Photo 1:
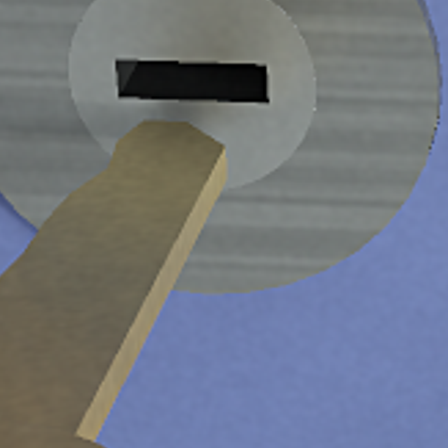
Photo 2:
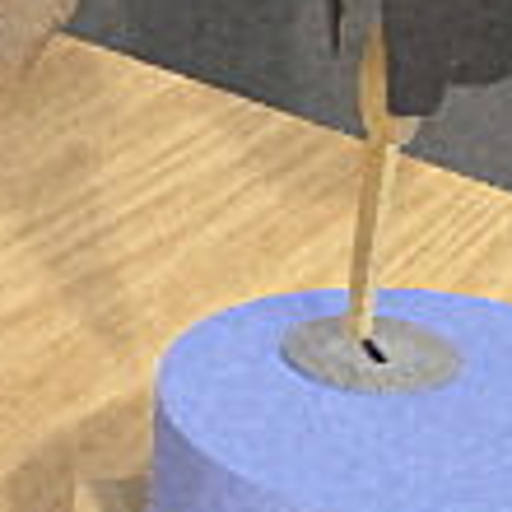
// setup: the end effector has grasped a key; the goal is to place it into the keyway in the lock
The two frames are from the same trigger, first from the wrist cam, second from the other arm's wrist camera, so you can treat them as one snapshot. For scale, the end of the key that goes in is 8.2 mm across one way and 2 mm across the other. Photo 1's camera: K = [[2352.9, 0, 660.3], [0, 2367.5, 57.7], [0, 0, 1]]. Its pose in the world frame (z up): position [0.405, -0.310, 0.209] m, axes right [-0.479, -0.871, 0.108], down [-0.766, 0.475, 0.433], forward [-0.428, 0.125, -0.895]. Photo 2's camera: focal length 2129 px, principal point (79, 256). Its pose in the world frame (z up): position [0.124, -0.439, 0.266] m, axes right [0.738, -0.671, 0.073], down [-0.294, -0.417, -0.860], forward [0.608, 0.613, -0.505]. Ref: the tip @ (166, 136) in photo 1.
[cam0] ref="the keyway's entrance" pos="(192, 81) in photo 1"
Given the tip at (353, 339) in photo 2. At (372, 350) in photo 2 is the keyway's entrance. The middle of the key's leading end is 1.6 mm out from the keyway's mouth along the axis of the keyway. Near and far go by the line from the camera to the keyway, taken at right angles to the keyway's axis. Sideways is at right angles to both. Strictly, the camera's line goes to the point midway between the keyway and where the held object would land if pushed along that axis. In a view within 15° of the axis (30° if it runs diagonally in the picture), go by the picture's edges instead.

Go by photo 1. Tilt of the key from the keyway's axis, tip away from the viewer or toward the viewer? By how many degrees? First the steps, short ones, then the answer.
If it were straight, the key would be seen about 31° from end-on
It's seen about 28° from end-on
Its tail end leans 31 - 28 = 3° toward the viewer, so its tip points away from the viewer
Answer: 3 degrees away
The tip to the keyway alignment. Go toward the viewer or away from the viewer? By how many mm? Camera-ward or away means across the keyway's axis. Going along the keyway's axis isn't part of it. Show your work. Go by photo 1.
Photo 1: tip at (166, 136), keyway at (192, 81)
Photo 2: tip at (353, 339), keyway at (372, 350)
Let g be the gap along the axis, d the offset away from photo 1's camera, and s the offset to the right in photo 1
s ≈ 0.0 mm
In photo 1 it looks 3.5 mm out along the axis: 0.49 g + 0.87 d = 3.5
In photo 2 it looks 1.5 mm out along the axis: 0.91 g + 0.03 d - 0.41 s = 1.5
Solving: g = 1.5 mm, d = 3.2 mm
Answer: 3.2 mm toward
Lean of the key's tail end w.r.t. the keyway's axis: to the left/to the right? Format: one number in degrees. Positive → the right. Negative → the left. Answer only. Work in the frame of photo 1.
-2
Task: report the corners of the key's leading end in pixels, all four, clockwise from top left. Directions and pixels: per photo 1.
(143, 120), (186, 121), (188, 153), (145, 151)
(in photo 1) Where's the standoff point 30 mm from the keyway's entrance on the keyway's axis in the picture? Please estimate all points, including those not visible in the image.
(52, 372)
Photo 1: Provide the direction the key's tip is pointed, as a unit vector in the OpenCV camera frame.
[0.05, -0.38, 0.92]
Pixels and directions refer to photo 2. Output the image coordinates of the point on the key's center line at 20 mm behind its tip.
(371, 221)
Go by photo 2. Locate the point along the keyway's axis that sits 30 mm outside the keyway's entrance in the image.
(390, 173)
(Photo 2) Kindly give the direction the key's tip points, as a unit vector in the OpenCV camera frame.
[-0.09, 0.93, 0.36]
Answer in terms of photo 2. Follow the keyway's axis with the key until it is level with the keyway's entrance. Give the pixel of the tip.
(352, 348)
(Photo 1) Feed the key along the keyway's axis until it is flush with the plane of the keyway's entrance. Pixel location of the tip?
(172, 124)
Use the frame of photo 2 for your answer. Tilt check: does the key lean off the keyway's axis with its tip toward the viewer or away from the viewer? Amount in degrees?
2 degrees toward
